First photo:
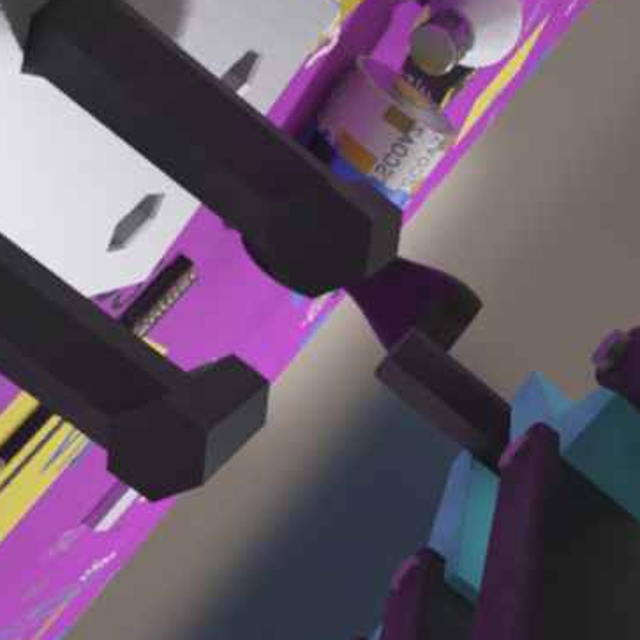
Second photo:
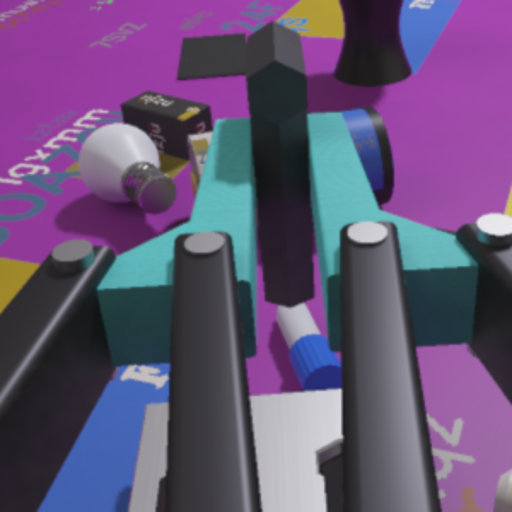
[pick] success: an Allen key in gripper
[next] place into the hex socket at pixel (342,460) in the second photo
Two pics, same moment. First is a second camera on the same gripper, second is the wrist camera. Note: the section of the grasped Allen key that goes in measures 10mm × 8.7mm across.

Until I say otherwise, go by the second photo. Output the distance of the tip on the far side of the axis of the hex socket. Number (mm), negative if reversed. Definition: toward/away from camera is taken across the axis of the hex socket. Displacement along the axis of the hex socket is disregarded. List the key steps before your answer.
The second photo: tip at (289, 293), hex socket at (342, 460)
The first photo: tip at (392, 348), hex socket at (136, 222)
Let g be the gap along the axis, d the offset away from the second photo's camera, and s the offset to the right in the second photo
s ≈ -7.7 mm
In the second photo it looks 28.3 mm out along the axis: 0.67 g + 0.74 d + 0.03 s = 28.3
In the first photo it looks 37.2 mm out along the axis: 0.96 g + 0.28 d + 0.09 s = 37.2
Solving: g = 38.4 mm, d = 3.8 mm
Final answer: 3.8
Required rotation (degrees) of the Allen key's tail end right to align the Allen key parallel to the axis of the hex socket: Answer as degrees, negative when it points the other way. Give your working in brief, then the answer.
Tip at (289, 293)
30 mm back along its center line: (280, 138)
If it were straight, that would be at (276, 138)
The difference has a component of 3.5 px right
At about 6.42 px/mm, that's 3.5 / 6.42 = 0.5 mm
Its tail end leans asin(0.5 / 30) = 1° that way, so its tip points left
Final answer: -1
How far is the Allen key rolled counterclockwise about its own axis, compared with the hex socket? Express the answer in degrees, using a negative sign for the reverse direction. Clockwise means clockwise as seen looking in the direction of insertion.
0
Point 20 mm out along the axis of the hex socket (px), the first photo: (253, 313)
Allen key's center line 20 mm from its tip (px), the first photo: (494, 432)
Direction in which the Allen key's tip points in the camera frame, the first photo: [-0.76, -0.64, -0.14]
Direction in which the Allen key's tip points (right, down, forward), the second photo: [0.04, 0.85, 0.52]
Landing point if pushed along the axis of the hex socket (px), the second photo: (302, 448)
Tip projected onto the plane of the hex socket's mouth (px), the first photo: (178, 179)
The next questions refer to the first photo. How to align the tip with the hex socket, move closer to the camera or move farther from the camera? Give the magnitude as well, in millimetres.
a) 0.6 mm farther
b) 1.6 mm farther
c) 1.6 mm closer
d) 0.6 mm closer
c
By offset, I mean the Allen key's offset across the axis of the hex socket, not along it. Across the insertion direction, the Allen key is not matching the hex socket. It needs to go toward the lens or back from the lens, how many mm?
Toward the lens, 1.6 mm.
